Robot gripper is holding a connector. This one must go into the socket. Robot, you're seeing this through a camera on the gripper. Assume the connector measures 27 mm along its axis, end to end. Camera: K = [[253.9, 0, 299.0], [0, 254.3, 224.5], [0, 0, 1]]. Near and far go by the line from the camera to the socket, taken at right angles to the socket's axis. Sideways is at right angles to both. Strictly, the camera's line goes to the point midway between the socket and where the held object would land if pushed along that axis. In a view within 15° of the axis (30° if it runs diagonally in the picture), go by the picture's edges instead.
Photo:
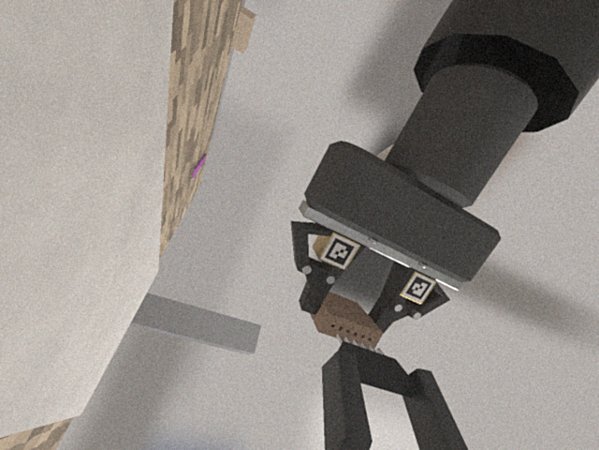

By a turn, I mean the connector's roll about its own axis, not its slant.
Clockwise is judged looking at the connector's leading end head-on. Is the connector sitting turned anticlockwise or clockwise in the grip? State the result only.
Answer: anticlockwise
